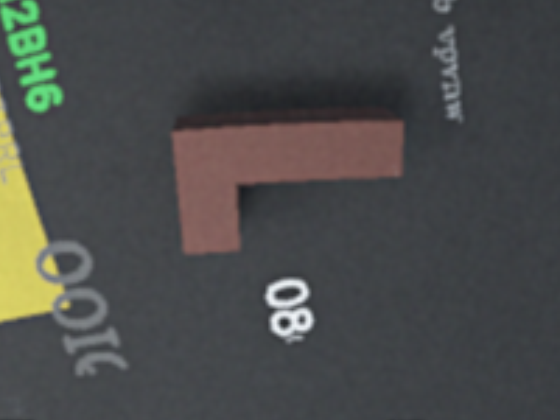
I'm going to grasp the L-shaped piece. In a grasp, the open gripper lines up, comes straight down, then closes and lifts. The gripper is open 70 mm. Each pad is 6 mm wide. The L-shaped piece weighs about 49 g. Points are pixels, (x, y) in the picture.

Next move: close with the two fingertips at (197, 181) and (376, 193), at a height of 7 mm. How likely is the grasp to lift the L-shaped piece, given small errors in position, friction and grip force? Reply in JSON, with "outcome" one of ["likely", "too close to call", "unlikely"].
{"outcome": "unlikely"}
